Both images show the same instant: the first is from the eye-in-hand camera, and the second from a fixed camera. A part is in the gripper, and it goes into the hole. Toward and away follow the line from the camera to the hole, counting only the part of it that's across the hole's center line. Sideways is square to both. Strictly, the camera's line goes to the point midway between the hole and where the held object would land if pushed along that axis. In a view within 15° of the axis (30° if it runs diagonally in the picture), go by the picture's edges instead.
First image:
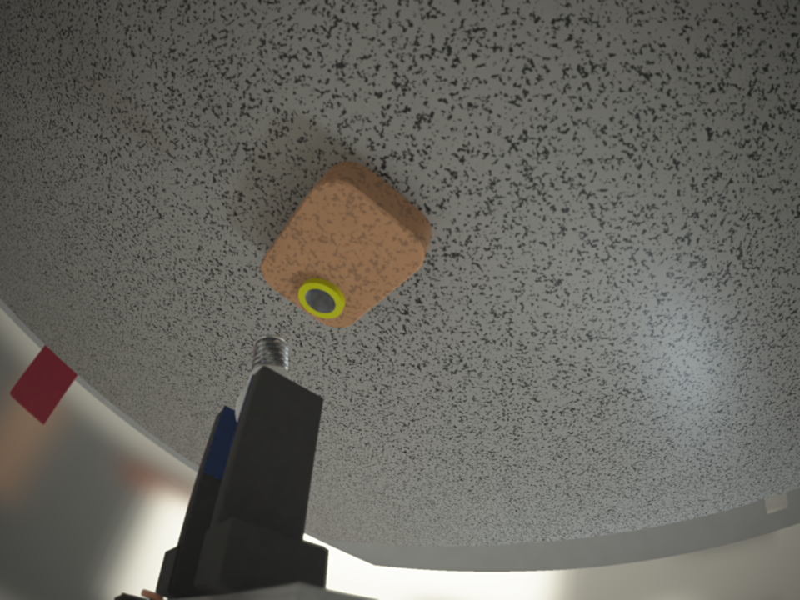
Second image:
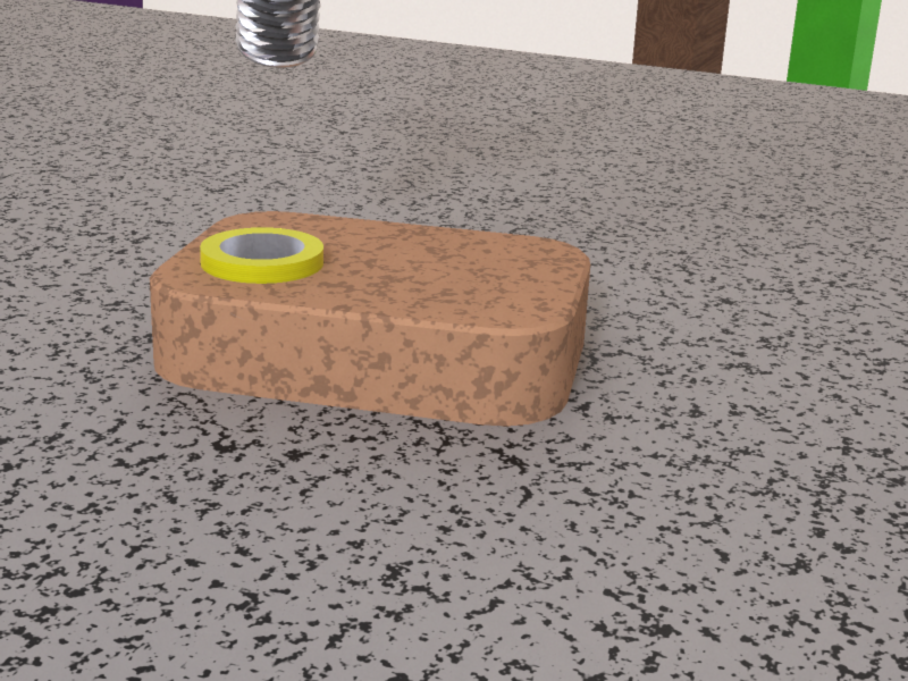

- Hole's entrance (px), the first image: (320, 301)
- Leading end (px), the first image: (271, 344)
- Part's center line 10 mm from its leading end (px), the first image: (270, 366)
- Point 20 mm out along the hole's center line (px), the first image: (302, 334)
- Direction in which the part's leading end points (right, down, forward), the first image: [-0.16, -0.75, 0.65]
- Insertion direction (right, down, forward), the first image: [0.23, -0.68, 0.70]
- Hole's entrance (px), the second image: (262, 245)
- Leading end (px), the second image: (276, 47)
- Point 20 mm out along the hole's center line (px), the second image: (260, 131)
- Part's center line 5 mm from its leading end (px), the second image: (277, 21)
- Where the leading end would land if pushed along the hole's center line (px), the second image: (278, 230)
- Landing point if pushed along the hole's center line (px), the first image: (303, 289)

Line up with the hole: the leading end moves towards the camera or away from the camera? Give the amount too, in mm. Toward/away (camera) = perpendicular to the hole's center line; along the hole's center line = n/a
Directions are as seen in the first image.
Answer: 1.3 mm away

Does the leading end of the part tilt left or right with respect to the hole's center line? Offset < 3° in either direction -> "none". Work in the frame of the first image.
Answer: Left

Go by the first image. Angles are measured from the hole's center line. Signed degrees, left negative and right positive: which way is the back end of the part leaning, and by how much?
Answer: +22°

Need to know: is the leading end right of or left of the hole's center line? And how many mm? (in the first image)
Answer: 9.1 mm left

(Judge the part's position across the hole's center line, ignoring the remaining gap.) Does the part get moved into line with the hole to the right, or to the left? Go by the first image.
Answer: right

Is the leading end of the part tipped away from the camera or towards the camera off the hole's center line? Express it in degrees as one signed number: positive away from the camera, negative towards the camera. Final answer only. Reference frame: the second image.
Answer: 23

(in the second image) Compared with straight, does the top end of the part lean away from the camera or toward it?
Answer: toward

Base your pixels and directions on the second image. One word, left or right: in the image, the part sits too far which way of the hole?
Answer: right

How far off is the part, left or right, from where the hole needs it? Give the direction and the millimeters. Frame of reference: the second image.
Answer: 2.9 mm right
